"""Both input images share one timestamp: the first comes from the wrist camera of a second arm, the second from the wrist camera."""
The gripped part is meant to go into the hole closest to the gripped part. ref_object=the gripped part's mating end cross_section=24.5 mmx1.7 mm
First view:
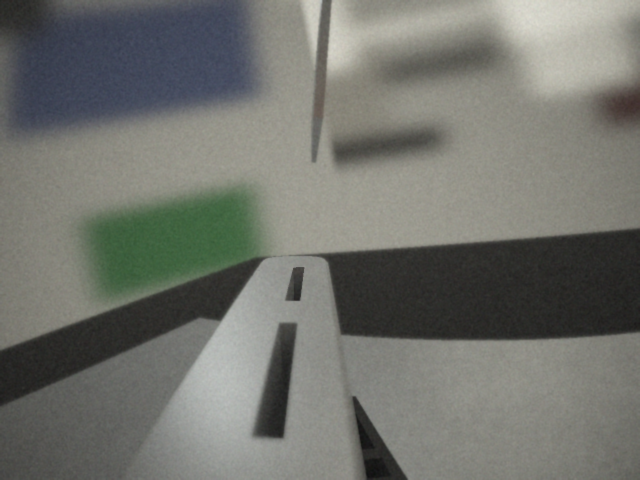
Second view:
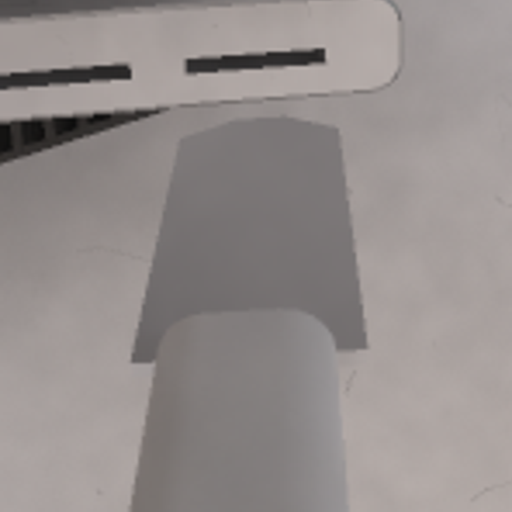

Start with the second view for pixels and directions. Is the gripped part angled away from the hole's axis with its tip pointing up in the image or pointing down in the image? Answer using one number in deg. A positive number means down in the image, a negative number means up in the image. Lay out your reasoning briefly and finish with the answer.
Tip at (260, 120)
50 mm back along its center line: (253, 263)
If it were straight, that would be at (307, 232)
The difference has a component of 30.2 px down in the image
At about 7.76 px/mm, that's 30.2 / 7.76 = 3.9 mm
Its tail end leans asin(3.9 / 50) = 4° that way, so its tip points up in the image
Answer: -4
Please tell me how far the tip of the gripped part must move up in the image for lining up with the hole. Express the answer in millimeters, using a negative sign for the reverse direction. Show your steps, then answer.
Tip at (260, 120), hole at (255, 61)
Gap along the axis ≈ 25.4 mm
Pushed straight in, it lands at (244, 83)
Its miss has a component of 21.7 px down in the image
Scale that way ≈ 5.38 px/mm
Offset = 21.7 / 5.38 = 4.0 mm
Answer: +4.0
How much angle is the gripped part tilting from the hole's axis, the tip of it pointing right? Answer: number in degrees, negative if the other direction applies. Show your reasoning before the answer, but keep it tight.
Tip at (260, 120)
50 mm back along its center line: (253, 263)
If it were straight, that would be at (307, 232)
The difference has a component of 53.0 px left
At about 8.31 px/mm, that's 53.0 / 8.31 = 6.4 mm
Its tail end leans asin(6.4 / 50) = 7° that way, so its tip points right
Answer: +7
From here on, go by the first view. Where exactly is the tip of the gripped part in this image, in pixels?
(313, 161)
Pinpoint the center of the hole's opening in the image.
(296, 281)
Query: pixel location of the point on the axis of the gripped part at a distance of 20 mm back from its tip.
(320, 64)
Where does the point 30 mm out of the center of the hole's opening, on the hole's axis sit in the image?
(294, 140)
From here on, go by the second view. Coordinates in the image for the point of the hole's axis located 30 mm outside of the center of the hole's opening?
(276, 103)
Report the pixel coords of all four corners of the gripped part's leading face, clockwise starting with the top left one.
(234, 119), (285, 116), (285, 121), (235, 124)
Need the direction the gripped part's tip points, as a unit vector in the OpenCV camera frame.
[0.00, -0.36, 0.93]
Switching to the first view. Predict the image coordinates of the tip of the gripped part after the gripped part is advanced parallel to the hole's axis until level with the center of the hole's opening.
(314, 284)
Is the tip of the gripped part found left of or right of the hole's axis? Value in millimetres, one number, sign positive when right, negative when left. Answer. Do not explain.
+3.9
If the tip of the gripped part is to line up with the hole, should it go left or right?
left
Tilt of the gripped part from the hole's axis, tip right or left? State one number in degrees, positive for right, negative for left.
-4
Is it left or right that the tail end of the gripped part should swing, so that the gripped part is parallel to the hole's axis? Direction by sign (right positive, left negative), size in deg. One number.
-4
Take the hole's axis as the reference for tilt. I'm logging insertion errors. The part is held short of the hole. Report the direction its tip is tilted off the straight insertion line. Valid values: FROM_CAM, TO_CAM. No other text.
FROM_CAM
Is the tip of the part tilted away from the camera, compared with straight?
Yes
